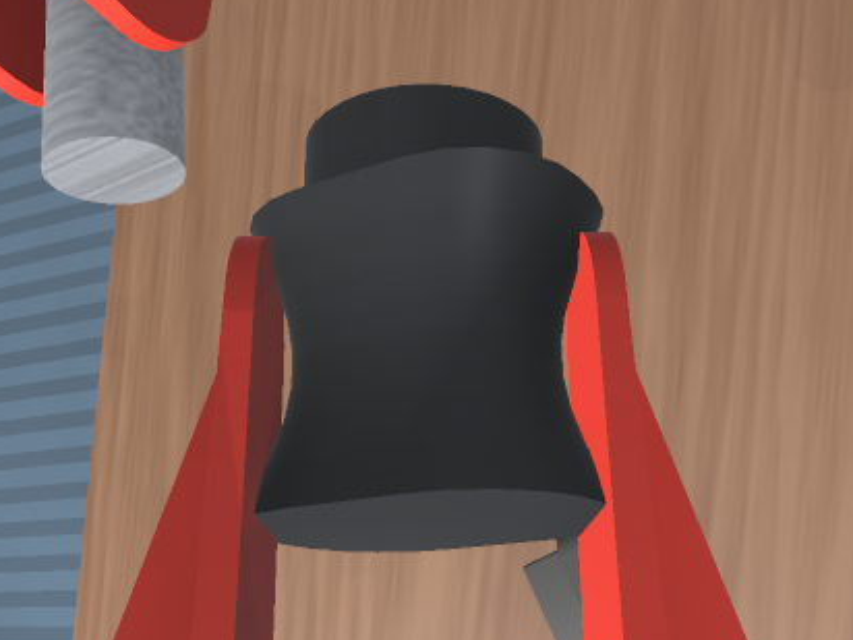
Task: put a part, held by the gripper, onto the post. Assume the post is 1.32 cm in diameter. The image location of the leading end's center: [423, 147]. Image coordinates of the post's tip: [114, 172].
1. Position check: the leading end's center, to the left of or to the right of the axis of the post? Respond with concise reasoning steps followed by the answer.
Leading end at [423, 147], post at [114, 172]
Gap along the axis ≈ 1.6 mm
Pushed straight on, it lands at [422, 132]
Its miss has a component of 309.1 px right
Scale that way ≈ 10.75 px/mm
Offset = 309.1 / 10.75 = 28.8 mm
Answer: Right

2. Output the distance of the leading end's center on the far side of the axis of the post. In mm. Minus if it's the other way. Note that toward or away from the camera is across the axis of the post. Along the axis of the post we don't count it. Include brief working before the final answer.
Leading end at [423, 147], post at [114, 172]
Gap along the axis ≈ 1.6 mm
Pushed straight on, it lands at [422, 132]
Its miss has a component of 30.4 px to the near side
Scale that way ≈ 5.32 px/mm
Offset = 30.4 / 5.32 = 5.7 mm
Answer: -5.7

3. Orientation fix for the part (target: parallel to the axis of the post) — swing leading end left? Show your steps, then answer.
Leading end at [423, 147]
30 mm back along its center line: [427, 467]
If it were straight, that would be at [459, 466]
The difference has a component of 32.1 px left
At about 12.01 px/mm, that's 32.1 / 12.01 = 2.7 mm
Its rear end leans asin(2.7 / 30) = 5° that way, so its leading end points right
Answer: Yes
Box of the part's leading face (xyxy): [305, 82, 541, 200]
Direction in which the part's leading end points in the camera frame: [-0.01, -0.93, 0.37]
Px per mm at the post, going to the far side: 5.4
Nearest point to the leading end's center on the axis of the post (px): [114, 187]
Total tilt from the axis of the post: 5°
